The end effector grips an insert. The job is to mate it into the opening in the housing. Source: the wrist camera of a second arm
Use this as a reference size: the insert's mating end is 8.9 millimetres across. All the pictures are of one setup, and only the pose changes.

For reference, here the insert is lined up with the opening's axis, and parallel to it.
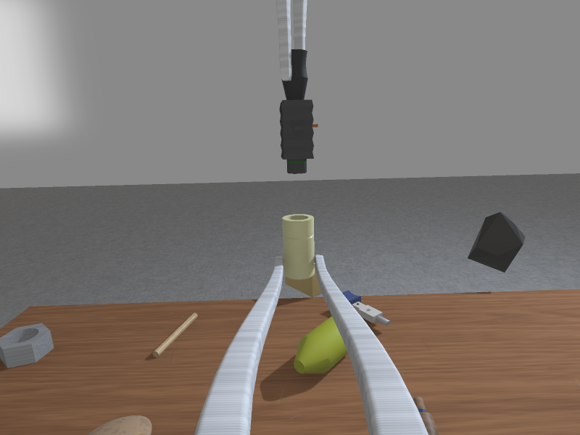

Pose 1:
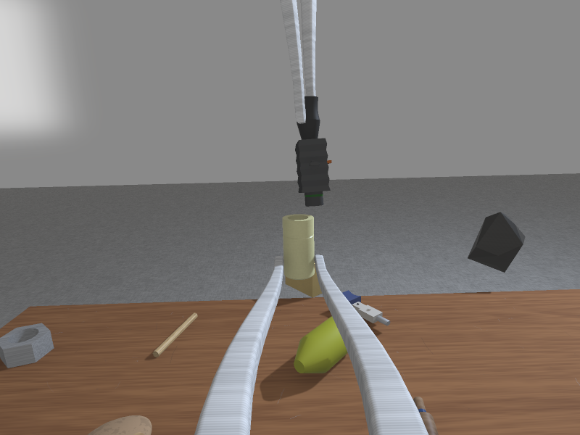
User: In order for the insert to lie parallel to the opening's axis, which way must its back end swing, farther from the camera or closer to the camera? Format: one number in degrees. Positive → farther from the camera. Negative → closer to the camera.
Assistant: -8

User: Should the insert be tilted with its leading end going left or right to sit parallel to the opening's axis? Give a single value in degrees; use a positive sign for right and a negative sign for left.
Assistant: -3

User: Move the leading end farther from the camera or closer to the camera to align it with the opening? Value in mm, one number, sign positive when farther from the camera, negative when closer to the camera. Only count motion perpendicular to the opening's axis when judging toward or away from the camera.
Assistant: -9
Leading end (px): [314, 205]
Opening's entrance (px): [298, 217]
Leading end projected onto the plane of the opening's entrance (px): [314, 213]
